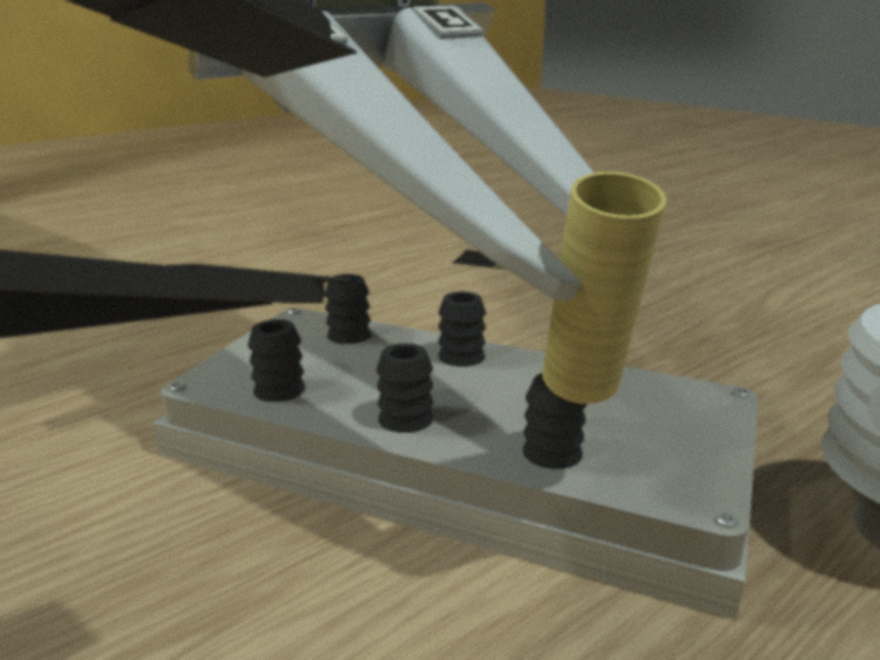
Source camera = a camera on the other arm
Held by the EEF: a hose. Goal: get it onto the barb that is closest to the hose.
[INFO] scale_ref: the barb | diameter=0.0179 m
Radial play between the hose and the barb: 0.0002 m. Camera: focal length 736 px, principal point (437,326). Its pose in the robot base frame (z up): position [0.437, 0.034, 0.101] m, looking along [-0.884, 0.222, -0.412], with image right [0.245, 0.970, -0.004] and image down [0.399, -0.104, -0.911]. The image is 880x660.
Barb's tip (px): (557,382)
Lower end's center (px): (580,377)
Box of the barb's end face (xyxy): [533, 370, 582, 394]
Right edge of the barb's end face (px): (582,384)
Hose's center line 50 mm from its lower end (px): (614,212)
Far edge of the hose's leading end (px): (583,352)
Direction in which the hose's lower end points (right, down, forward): [-0.02, 0.77, 0.64]
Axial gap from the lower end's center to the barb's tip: 7.7 mm
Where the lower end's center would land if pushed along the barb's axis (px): (578,402)

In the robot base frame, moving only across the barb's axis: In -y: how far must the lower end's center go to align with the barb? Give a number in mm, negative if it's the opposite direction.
+1.1

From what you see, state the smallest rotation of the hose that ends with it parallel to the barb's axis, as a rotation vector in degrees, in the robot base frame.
[-2, -15, 0]

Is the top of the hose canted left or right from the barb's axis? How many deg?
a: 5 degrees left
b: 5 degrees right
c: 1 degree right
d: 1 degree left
b

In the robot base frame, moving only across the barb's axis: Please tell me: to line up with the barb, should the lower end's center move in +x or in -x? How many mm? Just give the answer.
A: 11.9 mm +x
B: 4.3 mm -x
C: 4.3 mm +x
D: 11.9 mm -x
D

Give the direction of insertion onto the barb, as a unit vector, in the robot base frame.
[0.00, 0.00, -1.00]

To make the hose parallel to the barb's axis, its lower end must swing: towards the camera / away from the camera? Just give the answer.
Towards

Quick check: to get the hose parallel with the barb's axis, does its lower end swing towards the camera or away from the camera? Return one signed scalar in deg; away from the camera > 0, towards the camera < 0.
-15

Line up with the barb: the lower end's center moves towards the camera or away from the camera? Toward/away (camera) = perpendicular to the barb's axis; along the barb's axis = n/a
Away

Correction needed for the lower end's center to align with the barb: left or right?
Left

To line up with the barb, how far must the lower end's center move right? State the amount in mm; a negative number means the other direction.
-6.2
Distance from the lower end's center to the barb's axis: 12.0 mm
